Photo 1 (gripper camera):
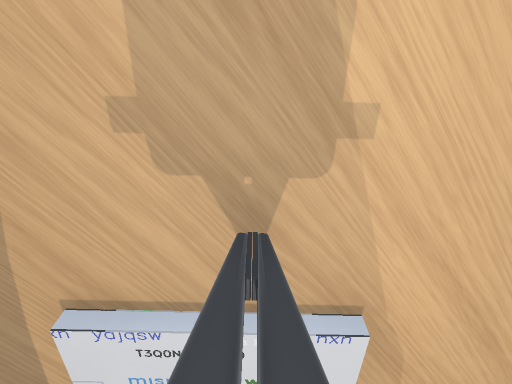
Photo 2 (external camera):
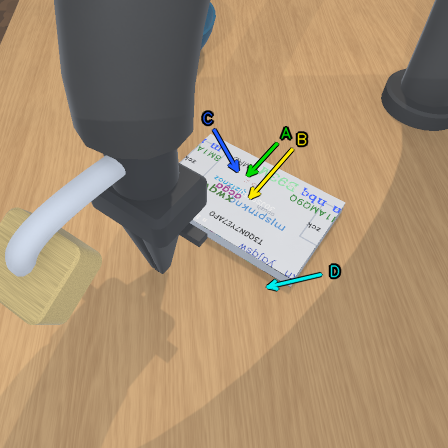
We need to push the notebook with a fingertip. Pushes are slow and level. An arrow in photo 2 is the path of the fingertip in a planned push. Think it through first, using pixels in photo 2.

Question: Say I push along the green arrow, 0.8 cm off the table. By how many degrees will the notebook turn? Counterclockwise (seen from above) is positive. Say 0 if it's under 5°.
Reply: Center of mass: (245, 202)
Path: (276, 143) to (248, 174)
Looking along the push, its line passes 1.6 cm right of the center of mass.
Pushing on the right turns it counterclockwise.
Answer: 6
